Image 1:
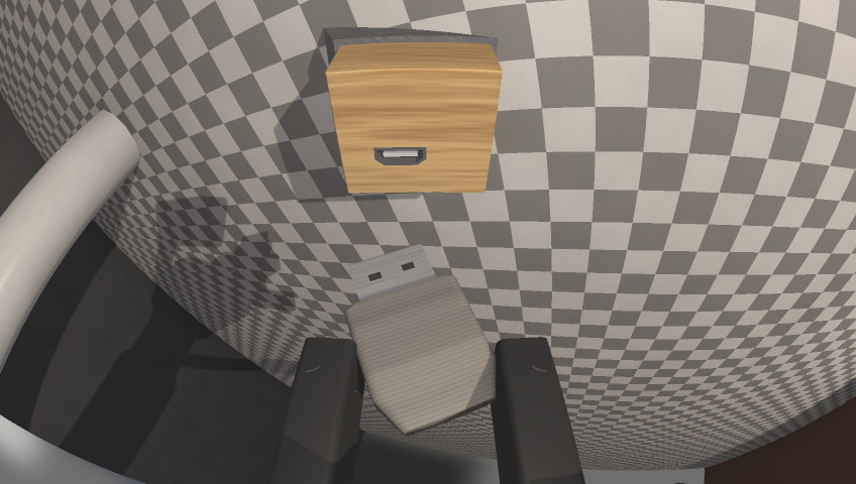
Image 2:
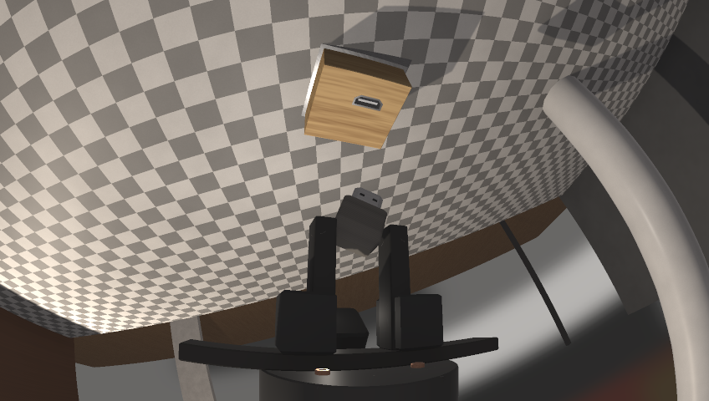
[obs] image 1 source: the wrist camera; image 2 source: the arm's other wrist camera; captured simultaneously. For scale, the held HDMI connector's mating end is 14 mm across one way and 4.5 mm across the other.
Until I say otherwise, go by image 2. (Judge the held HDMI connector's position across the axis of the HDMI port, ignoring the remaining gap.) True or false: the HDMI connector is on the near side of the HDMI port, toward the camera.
False

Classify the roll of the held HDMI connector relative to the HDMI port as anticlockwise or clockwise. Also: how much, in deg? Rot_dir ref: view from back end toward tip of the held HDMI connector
0.0 degrees

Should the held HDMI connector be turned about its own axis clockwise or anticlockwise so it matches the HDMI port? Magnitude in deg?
0.0 degrees

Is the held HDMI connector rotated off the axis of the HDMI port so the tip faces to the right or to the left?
Right

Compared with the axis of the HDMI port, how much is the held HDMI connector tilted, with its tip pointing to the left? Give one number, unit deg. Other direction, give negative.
-17.9

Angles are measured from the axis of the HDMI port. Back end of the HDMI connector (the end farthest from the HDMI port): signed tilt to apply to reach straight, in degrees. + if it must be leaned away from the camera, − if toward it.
11.2°
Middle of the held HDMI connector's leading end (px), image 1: x=385, y=260
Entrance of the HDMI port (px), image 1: x=400, y=156
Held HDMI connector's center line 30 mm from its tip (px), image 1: x=446, y=410
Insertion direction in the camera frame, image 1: [0.00, -0.78, 0.63]
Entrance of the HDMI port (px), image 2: x=368, y=102
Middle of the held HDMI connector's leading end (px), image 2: x=368, y=194
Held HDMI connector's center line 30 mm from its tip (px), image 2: x=352, y=244
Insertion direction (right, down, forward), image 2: [-0.09, -0.78, 0.62]
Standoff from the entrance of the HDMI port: 5.31 cm
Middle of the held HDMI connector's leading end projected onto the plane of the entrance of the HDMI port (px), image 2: x=357, y=125
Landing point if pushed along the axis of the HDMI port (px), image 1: x=400, y=113
